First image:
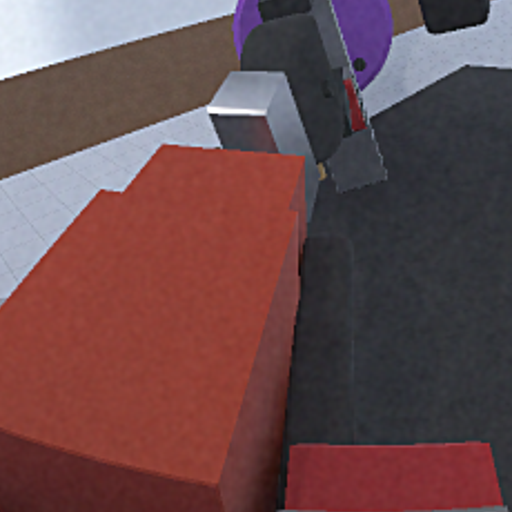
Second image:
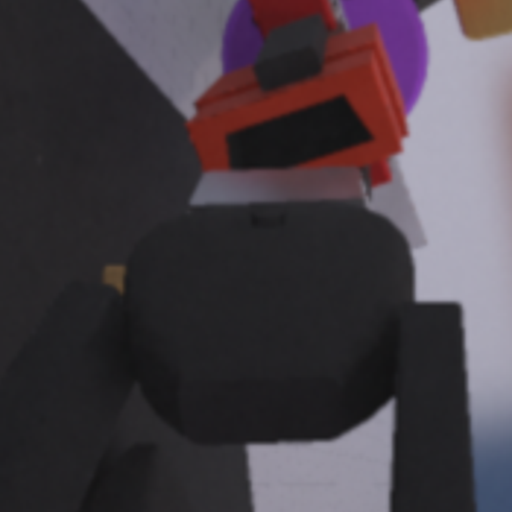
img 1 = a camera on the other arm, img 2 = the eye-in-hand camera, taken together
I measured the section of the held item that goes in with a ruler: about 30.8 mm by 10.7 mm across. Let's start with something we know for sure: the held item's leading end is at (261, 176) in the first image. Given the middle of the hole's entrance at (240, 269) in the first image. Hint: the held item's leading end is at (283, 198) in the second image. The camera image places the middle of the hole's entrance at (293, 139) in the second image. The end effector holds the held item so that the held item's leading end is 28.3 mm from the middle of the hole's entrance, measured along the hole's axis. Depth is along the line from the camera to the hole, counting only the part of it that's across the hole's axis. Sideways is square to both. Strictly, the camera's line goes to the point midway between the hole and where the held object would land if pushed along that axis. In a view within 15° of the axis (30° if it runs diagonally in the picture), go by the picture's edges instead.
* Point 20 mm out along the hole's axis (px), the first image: (266, 201)
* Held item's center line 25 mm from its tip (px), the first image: (284, 115)
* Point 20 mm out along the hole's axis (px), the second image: (282, 169)
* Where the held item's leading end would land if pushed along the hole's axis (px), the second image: (298, 151)
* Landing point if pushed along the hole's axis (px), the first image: (221, 266)
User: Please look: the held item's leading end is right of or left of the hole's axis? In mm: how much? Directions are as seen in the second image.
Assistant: 1.8 mm right
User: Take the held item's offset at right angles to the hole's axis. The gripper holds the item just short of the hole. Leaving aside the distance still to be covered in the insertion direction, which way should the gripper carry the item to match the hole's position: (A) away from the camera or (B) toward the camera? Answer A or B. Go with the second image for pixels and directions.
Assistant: B
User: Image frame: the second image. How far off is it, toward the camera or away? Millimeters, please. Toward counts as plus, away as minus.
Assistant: -2.0 mm
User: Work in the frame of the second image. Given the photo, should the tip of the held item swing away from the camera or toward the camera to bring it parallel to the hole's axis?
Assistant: Toward
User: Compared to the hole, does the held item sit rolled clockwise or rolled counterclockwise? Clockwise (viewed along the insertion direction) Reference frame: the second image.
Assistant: Clockwise
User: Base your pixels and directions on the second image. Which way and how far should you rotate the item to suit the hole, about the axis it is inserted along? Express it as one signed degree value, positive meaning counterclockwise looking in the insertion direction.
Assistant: +17°
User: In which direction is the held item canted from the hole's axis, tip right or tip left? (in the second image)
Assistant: Left
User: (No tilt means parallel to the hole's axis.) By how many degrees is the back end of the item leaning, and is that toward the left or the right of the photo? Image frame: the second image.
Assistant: 3°, toward the right.
